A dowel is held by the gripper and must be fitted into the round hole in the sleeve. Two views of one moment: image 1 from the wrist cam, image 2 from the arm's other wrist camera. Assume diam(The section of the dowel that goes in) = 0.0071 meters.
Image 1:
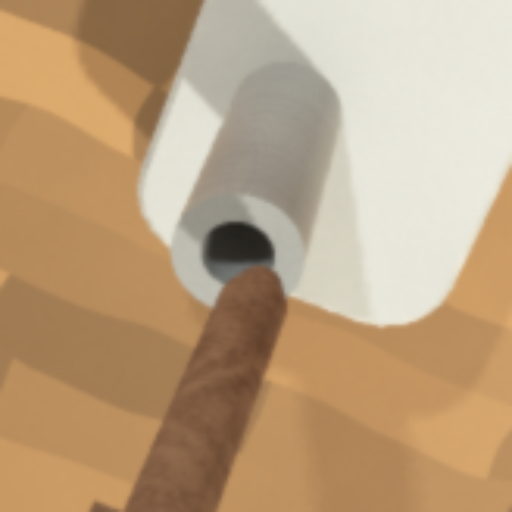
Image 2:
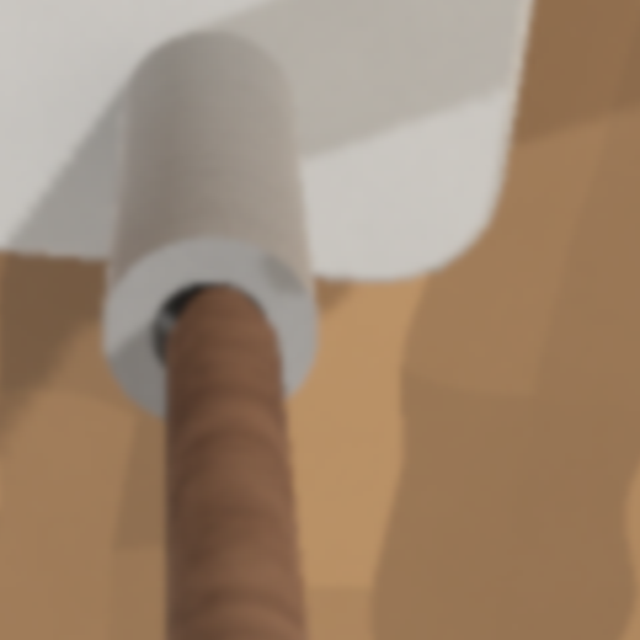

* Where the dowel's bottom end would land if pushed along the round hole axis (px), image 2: (220, 291)
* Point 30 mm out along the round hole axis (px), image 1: (183, 411)
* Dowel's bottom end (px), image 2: (221, 316)
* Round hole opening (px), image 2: (210, 335)
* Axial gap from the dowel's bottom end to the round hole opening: 0.4 cm
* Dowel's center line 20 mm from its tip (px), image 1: (219, 388)
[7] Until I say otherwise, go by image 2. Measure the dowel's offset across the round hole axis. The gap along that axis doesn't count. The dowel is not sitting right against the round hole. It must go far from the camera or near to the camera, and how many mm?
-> Far from the camera, by 3 mm.
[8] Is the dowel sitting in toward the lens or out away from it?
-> in
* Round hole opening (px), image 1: (237, 254)
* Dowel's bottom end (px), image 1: (260, 284)
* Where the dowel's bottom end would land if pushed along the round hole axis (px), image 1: (265, 268)
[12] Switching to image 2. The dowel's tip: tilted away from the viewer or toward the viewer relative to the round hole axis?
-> Toward
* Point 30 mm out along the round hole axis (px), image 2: (213, 602)
